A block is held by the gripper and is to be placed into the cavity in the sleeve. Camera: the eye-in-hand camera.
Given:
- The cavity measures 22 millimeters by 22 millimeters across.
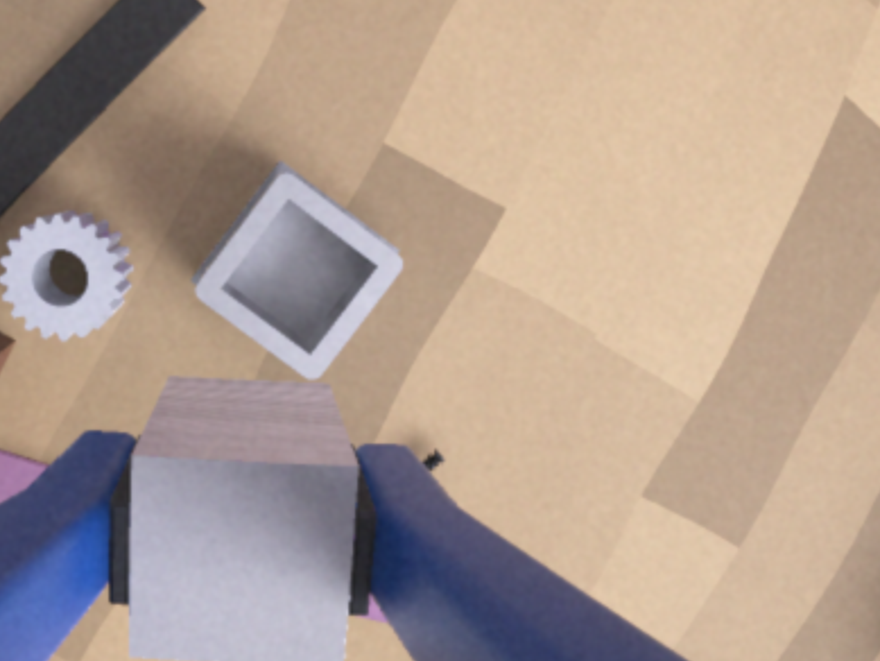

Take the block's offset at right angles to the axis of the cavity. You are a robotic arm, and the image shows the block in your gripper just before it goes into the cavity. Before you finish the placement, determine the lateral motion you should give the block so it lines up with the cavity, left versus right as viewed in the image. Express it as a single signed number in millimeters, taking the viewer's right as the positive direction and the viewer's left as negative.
+9.5 mm
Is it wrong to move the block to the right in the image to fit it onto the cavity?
No
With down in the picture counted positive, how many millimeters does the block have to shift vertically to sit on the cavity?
-13.1 mm
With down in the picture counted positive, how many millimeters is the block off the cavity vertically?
13.1 mm
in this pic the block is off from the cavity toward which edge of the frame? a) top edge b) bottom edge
b
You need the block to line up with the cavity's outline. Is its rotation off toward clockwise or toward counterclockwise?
It's off toward counterclockwise.
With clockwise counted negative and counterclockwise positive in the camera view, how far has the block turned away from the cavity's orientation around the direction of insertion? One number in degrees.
+34°
